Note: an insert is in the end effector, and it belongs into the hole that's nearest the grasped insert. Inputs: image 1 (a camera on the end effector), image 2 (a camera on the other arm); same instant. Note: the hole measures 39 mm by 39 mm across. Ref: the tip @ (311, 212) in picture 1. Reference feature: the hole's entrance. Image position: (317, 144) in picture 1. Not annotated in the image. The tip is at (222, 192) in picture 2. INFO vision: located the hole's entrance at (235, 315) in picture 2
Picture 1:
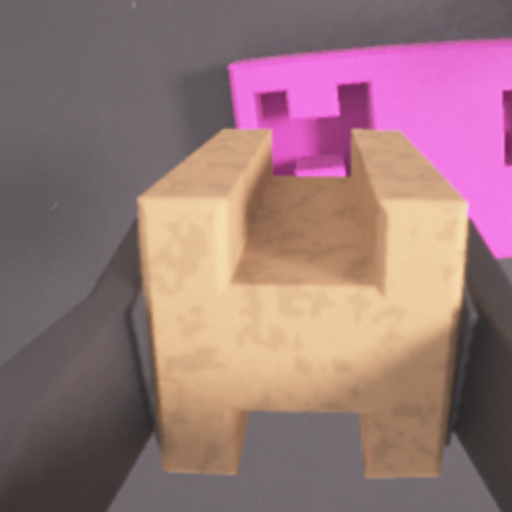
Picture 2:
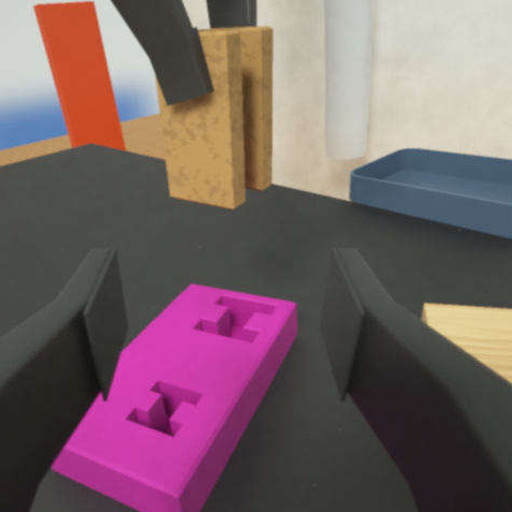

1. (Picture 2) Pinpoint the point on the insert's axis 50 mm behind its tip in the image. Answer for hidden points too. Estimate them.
(216, 88)
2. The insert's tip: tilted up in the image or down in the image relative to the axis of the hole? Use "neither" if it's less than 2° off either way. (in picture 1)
Down
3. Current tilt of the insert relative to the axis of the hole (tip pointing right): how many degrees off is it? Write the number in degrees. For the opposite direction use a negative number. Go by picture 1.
0
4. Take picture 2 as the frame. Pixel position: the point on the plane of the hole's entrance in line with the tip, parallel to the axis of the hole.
(235, 314)
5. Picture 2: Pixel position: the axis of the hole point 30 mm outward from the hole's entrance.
(231, 273)
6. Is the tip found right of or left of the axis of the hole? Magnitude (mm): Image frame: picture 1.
Left, 1.0 mm
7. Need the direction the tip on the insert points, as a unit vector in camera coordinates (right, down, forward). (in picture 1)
[0.03, -0.31, 0.95]
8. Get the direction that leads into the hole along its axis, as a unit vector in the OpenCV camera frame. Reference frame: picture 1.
[0.02, -0.36, 0.93]
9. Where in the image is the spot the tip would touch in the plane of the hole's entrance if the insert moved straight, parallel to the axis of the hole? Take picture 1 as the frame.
(314, 146)
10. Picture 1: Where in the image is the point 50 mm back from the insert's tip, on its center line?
(305, 289)
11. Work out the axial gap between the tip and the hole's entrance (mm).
78.6 mm
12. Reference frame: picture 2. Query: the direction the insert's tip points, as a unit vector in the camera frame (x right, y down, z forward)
[0.05, 0.85, 0.53]
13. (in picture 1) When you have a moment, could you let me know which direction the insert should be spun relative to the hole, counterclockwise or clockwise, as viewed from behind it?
Counterclockwise
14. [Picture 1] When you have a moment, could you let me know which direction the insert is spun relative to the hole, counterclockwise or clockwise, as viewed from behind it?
Clockwise
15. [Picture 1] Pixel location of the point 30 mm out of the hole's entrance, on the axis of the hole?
(316, 163)
